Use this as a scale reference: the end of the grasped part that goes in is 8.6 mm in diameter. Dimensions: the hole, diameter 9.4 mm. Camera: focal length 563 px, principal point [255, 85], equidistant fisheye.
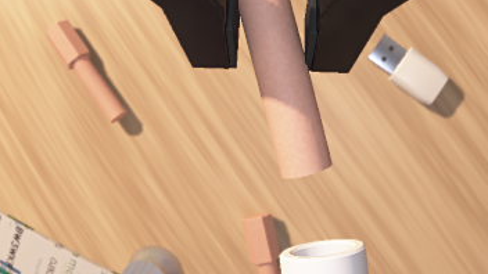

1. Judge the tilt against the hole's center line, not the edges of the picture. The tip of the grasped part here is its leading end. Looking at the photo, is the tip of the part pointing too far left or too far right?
It's pointing too far right.

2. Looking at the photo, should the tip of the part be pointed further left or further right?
It should be pointed further left.

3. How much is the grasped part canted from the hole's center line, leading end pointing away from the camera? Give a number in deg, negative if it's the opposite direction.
+7.0

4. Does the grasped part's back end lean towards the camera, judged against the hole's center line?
yes

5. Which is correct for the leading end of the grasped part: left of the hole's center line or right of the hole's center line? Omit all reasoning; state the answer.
left

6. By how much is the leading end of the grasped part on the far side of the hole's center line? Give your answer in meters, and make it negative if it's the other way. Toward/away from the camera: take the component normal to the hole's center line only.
+0.0074

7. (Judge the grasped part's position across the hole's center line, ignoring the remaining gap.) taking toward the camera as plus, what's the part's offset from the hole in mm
-7.4 mm
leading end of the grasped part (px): [307, 170]
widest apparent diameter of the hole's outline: 61 px
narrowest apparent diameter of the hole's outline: 12 px
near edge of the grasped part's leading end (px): [308, 175]
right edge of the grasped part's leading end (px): [332, 163]
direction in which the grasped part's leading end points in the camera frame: [0.25, 0.97, 0.02]

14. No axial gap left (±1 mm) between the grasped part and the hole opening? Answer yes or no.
no
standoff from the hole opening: 0.0118 m
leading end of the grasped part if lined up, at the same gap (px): [313, 172]
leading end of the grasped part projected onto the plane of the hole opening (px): [315, 240]
